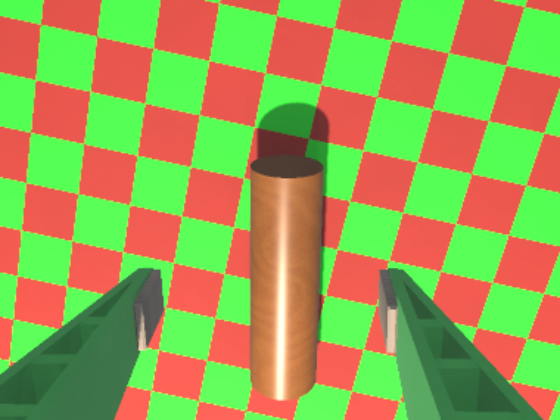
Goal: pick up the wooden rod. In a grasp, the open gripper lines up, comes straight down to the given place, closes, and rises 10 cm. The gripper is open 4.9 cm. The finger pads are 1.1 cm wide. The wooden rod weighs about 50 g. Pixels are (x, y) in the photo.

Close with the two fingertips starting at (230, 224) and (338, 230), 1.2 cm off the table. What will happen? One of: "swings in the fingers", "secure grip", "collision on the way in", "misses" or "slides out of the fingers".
secure grip
